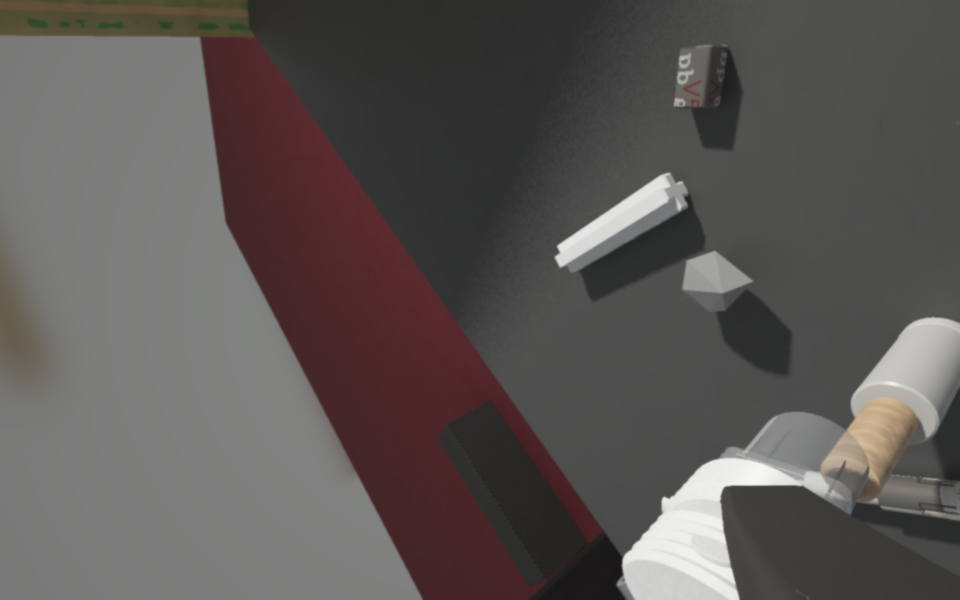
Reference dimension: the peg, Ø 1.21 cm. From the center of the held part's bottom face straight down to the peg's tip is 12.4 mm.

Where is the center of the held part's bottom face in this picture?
(812, 453)
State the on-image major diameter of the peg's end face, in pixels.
44 px
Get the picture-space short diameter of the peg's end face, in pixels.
26 px
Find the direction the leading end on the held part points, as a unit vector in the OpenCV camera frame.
[0.75, -0.31, 0.59]
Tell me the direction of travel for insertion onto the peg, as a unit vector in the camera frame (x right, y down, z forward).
[0.77, -0.30, 0.56]
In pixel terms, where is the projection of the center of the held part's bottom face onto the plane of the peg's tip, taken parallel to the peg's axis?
(831, 428)
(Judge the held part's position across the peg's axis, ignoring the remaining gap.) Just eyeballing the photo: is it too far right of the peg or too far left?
It's too far left.
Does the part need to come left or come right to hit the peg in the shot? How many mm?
Right, 8 mm
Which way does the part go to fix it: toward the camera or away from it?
Away from the camera, 12 mm.
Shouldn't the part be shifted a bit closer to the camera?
No
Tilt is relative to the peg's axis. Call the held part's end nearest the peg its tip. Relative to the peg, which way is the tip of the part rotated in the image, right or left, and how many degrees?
Left, 2 degrees
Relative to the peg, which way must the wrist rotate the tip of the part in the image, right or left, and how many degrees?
Right, 2 degrees
